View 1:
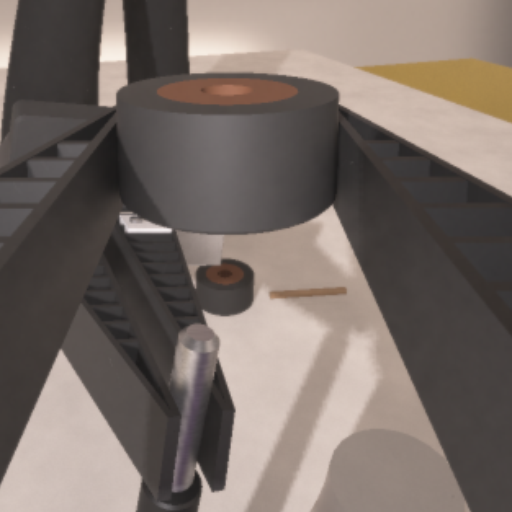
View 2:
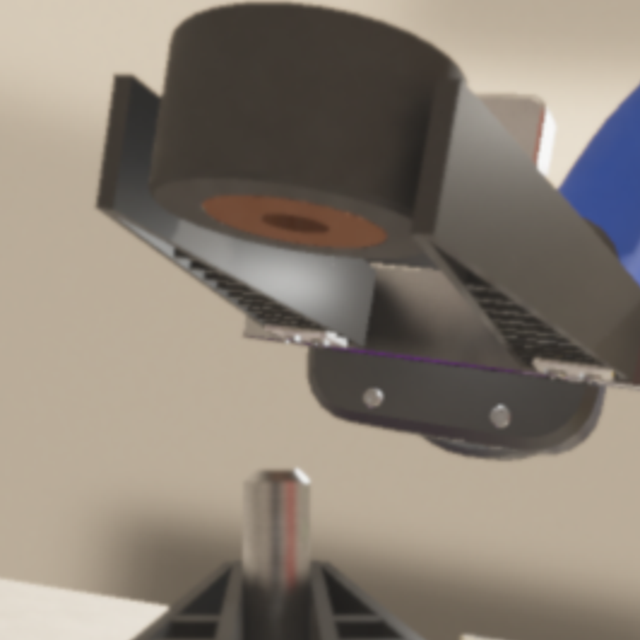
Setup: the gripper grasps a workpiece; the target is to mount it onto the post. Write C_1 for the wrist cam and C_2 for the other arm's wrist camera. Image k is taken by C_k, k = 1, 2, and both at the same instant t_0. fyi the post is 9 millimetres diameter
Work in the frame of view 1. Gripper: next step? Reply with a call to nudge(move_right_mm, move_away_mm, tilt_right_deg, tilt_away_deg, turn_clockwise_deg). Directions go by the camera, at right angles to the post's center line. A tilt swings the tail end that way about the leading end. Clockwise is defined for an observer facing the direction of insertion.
nudge(-0.1, 6.0, 10, 0, 0)
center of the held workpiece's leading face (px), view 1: (227, 191)
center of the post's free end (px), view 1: (200, 332)
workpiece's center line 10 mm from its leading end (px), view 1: (227, 140)
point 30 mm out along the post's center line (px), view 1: (225, 199)
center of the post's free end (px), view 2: (276, 470)
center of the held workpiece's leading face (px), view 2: (294, 223)
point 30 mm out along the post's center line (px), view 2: (276, 242)
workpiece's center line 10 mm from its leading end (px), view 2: (306, 149)
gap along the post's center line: 34.1 mm
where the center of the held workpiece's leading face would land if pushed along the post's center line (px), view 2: (294, 471)
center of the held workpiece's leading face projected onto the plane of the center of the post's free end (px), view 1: (197, 350)
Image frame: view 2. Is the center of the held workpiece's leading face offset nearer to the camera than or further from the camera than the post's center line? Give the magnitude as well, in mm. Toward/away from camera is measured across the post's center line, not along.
5.5 mm further
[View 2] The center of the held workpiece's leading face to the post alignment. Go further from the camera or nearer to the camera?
nearer
